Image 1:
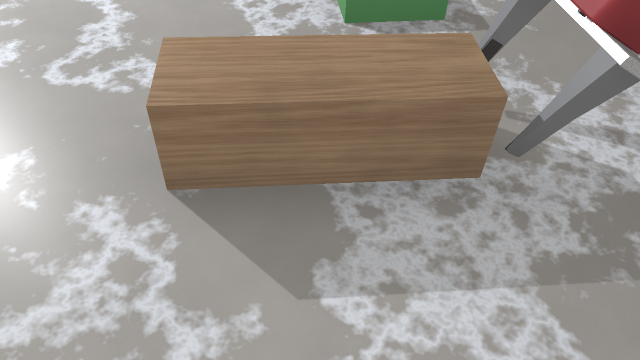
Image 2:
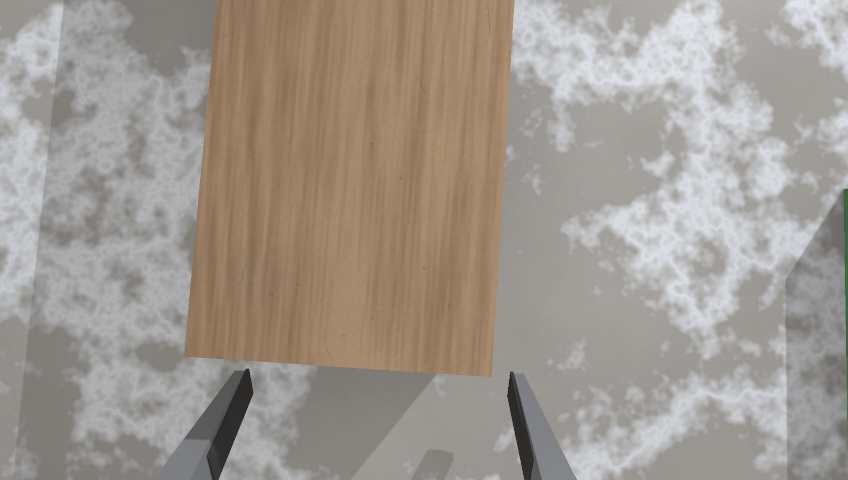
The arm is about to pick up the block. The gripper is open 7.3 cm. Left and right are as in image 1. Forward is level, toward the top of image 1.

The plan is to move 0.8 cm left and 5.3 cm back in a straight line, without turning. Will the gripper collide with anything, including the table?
Yes.
